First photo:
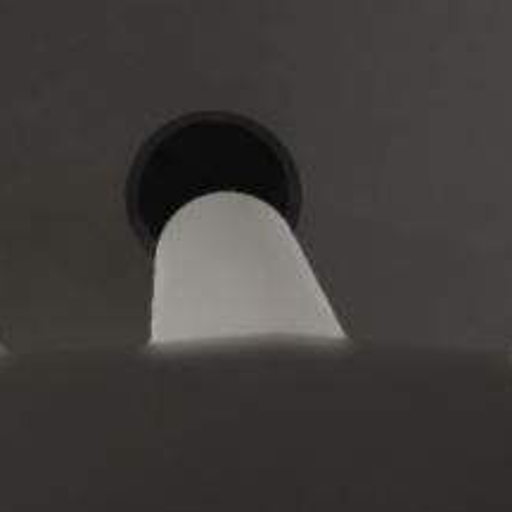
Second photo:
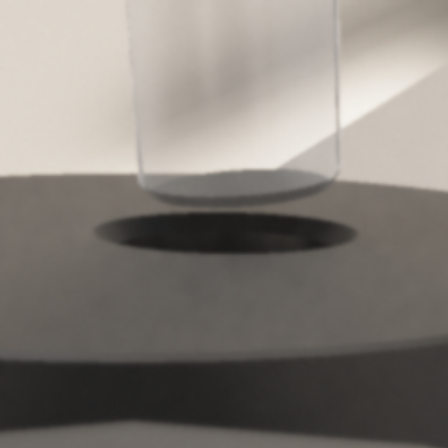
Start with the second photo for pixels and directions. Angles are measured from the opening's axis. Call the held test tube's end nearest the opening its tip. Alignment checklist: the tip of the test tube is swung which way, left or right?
right
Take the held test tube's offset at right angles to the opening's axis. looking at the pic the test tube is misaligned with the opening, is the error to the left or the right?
to the right
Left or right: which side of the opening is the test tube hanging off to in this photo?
right
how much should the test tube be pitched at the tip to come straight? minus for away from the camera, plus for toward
+5°
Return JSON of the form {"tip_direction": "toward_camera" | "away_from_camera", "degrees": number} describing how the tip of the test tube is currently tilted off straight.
{"tip_direction": "away_from_camera", "degrees": 5}
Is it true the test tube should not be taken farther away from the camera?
Yes
